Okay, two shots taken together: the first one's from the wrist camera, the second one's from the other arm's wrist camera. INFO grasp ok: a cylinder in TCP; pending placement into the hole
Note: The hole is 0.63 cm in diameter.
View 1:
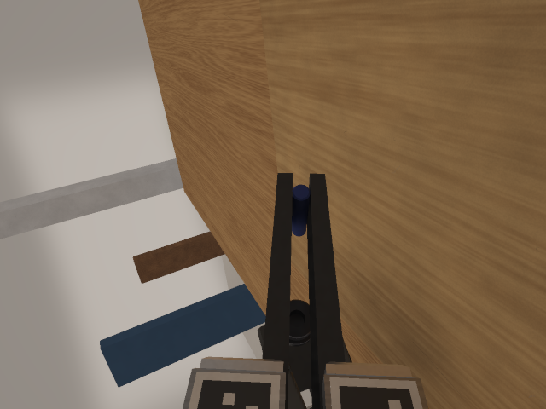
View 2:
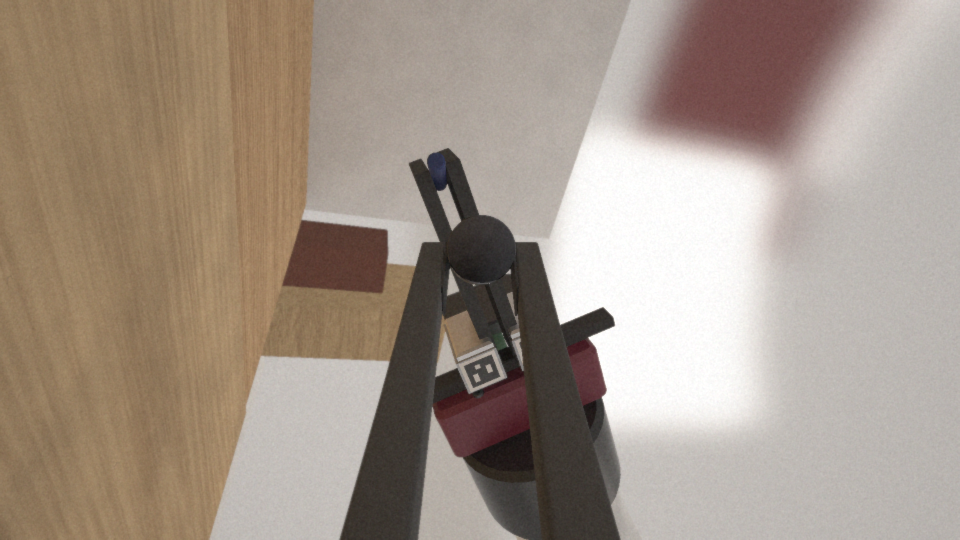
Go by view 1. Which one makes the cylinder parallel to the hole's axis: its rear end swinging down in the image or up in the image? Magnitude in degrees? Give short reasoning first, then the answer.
Tip at (298, 230)
30 mm back along its center line: (300, 196)
If it were straight, that would be at (301, 198)
The difference has a component of 1.9 px up in the image
At about 2.76 px/mm, that's 1.9 / 2.76 = 0.7 mm
Its rear end leans asin(0.7 / 30) = 1° that way, so its tip points down in the image
Answer: 1° down
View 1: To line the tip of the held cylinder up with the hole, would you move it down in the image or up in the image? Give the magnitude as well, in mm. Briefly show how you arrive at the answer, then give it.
Tip at (298, 230), hole at (296, 318)
Gap along the axis ≈ 6.2 mm
Pushed straight in, it lands at (298, 235)
Its miss has a component of 83.1 px up in the image
Scale that way ≈ 2.5 px/mm
Offset = 83.1 / 2.5 = 33.2 mm
Answer: 33.2 mm down
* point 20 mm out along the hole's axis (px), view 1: (298, 310)
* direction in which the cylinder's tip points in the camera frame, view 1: [0.03, 0.44, 0.90]
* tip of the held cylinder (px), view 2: (435, 160)
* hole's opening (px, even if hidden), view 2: (477, 257)
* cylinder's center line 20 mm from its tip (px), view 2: (438, 175)
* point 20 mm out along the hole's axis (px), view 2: (474, 261)
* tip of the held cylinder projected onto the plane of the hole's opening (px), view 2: (435, 155)
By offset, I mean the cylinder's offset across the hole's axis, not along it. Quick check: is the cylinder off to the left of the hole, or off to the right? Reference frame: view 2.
It's off to the left.
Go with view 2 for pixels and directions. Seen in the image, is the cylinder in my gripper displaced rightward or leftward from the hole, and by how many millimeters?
Leftward, 12.8 mm
